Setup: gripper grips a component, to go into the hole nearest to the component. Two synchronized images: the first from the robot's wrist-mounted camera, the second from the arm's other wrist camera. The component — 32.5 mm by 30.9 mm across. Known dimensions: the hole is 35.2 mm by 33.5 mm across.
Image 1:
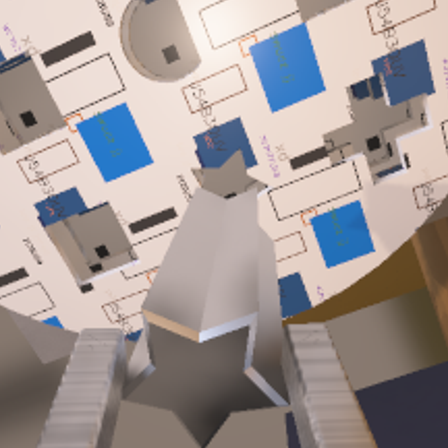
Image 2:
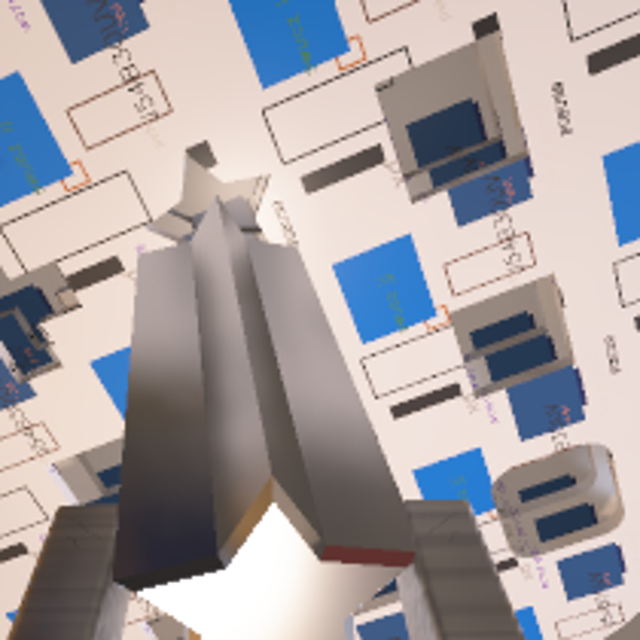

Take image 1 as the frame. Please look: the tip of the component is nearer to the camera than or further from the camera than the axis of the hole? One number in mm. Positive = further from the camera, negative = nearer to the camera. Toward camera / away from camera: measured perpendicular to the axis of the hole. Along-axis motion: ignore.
0
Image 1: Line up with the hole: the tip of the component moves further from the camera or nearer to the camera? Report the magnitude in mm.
0 mm
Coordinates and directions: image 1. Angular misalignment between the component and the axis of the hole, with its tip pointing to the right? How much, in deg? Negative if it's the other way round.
4
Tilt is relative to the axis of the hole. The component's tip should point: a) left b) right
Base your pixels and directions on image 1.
a
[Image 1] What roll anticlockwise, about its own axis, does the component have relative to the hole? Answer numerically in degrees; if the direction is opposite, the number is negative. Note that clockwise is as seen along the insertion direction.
-22
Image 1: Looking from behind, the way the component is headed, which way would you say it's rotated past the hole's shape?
Clockwise.
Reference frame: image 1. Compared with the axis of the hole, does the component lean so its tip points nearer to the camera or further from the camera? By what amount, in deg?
further, 3°
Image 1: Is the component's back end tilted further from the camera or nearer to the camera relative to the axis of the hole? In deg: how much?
nearer, 3°
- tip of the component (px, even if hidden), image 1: (227, 225)
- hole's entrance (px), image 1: (228, 191)
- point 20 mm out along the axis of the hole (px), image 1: (230, 205)
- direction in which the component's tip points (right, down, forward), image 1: [0.07, -0.39, 0.92]
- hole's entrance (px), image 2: (215, 221)
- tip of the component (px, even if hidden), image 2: (219, 272)
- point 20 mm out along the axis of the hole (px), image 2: (213, 246)
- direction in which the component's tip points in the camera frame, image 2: [-0.12, -0.52, 0.84]
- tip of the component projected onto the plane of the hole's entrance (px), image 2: (222, 219)
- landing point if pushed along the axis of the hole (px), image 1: (224, 192)
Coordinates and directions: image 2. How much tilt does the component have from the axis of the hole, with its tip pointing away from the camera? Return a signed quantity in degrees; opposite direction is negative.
-2
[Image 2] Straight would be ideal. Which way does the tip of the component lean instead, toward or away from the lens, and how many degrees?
Toward the lens, 2°
